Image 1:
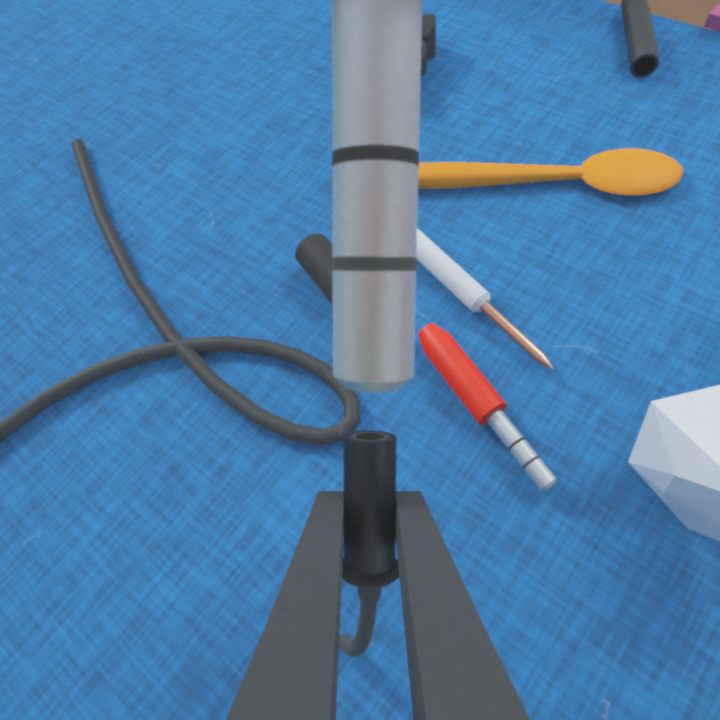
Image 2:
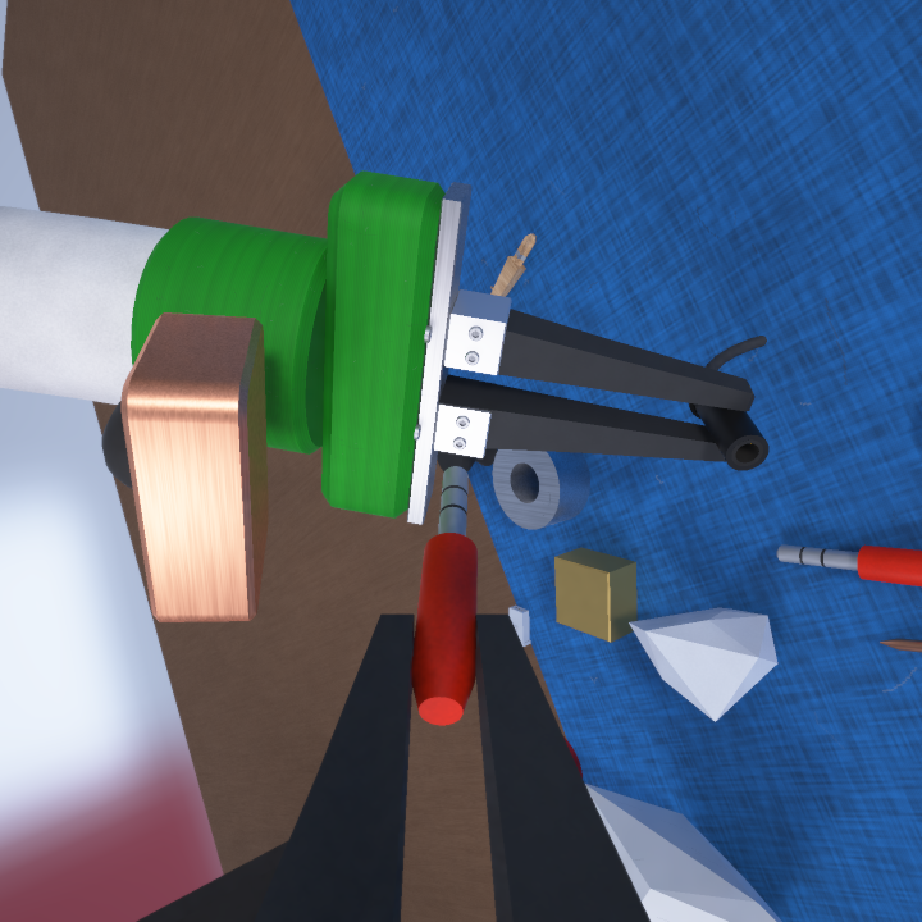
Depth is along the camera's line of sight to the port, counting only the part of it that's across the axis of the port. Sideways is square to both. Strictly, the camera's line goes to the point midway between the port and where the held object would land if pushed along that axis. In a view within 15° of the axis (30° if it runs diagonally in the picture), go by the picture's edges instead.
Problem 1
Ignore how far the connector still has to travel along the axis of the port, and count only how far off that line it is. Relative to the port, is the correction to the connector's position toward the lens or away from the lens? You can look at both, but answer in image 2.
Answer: Away from the lens
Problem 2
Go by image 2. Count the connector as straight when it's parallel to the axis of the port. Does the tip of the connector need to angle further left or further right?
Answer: Further left
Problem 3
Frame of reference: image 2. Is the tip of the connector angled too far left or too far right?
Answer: Too far right
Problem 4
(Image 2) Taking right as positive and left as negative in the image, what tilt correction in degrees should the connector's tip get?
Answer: -3°
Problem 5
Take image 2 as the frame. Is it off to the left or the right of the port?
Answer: left
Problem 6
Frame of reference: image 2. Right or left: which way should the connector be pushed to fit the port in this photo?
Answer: It should be pushed to the right.
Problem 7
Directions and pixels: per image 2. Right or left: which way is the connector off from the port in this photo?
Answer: It's off to the left.
